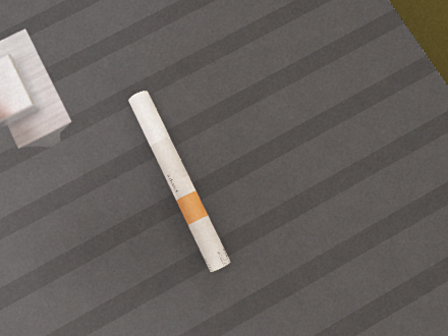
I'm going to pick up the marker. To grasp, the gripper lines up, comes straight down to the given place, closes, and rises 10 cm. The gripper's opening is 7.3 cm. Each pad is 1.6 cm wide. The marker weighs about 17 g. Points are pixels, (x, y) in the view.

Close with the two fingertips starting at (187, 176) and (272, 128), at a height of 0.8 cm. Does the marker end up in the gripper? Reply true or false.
false
